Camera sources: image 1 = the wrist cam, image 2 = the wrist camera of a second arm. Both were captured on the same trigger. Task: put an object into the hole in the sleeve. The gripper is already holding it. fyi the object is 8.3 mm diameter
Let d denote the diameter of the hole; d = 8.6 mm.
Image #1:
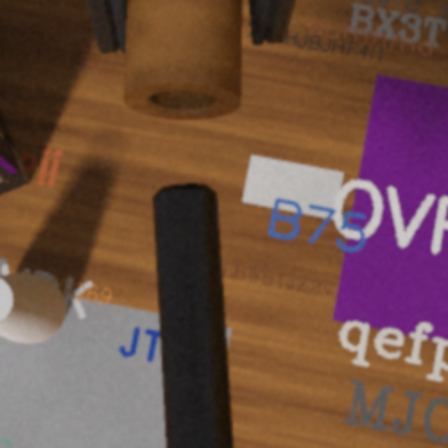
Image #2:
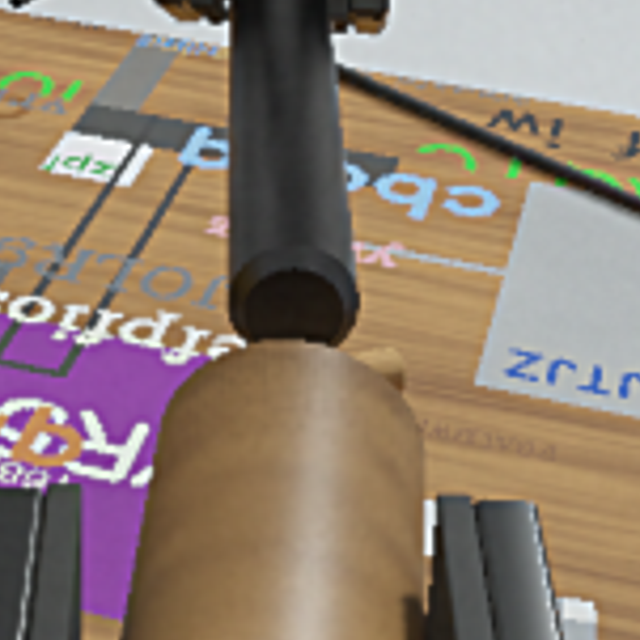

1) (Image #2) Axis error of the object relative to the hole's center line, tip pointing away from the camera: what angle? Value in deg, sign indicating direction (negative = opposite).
-3

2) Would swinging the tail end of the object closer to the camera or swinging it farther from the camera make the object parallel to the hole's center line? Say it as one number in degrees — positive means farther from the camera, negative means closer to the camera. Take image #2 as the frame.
-3

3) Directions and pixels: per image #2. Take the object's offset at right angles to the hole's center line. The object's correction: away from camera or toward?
Away from the camera.

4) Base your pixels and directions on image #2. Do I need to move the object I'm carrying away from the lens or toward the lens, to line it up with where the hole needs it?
I need to move it away from the lens.
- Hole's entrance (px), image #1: (182, 102)
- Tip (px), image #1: (184, 187)
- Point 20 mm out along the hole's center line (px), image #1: (178, 254)
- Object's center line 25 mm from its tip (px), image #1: (196, 388)
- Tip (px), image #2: (293, 312)
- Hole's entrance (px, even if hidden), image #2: (290, 455)
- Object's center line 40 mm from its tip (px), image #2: (280, 36)
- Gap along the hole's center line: 0.0117 m
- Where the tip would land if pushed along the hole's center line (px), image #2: (281, 433)
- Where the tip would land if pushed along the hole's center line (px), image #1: (186, 99)

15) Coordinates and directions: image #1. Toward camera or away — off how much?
1.4 mm toward the camera.
